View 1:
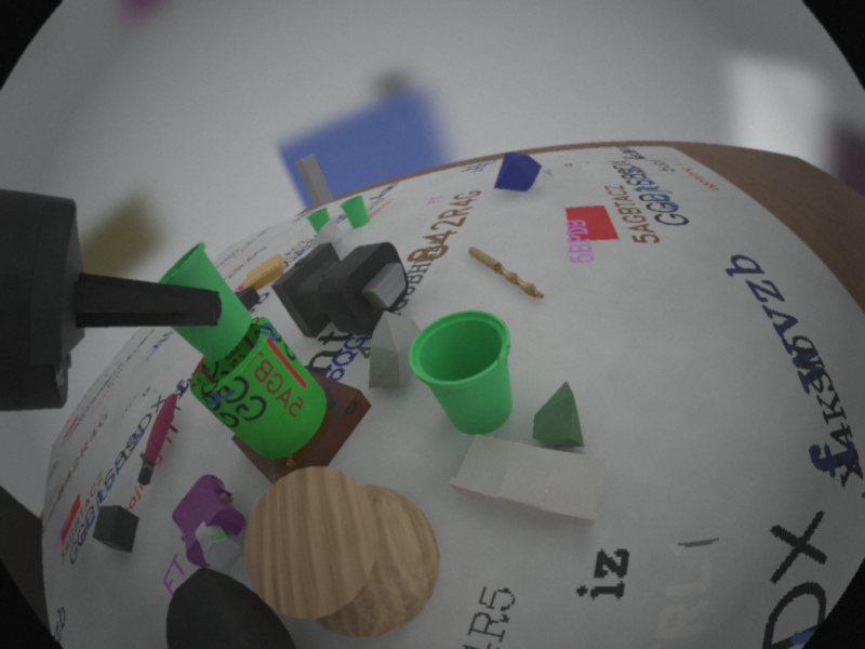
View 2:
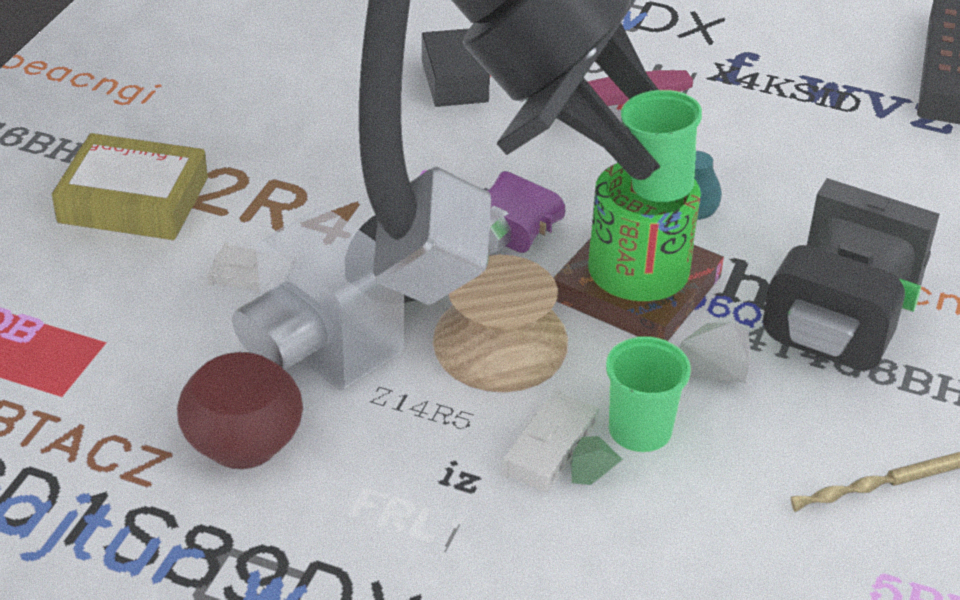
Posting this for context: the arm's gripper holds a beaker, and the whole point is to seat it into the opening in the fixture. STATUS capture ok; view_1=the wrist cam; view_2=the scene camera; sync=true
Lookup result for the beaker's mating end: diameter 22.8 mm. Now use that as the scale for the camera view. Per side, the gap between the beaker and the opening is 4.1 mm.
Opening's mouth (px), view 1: [227, 352]
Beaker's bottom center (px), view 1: [229, 336]
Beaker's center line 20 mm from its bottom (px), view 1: [192, 297]
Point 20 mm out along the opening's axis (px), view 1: [193, 308]
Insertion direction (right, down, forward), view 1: [0.30, 0.75, 0.59]
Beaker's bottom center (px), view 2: [663, 183]
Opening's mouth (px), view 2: [647, 189]
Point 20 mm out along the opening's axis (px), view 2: [652, 146]
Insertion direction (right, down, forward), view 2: [-0.02, 0.75, 0.66]
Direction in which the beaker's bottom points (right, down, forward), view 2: [0.09, 0.77, 0.63]
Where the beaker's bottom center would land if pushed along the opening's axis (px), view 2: [662, 190]
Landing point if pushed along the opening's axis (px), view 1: [234, 342]
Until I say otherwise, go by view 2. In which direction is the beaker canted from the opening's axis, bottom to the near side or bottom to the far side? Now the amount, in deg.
Near side, 1.4°
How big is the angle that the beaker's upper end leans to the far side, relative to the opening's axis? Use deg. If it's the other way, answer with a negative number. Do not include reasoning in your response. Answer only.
1.4
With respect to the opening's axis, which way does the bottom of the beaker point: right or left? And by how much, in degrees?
Right, 6.7°
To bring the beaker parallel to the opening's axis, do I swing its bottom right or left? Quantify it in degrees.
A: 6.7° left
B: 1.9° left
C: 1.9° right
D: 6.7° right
A
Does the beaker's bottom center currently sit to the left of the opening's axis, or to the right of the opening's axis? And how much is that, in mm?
Right, 5 mm
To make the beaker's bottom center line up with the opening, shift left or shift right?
Left
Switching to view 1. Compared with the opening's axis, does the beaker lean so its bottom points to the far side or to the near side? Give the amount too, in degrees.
Far side, 2.3°
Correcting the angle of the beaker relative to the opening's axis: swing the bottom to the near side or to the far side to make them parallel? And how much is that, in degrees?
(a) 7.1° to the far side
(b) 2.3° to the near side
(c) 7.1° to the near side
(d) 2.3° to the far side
b
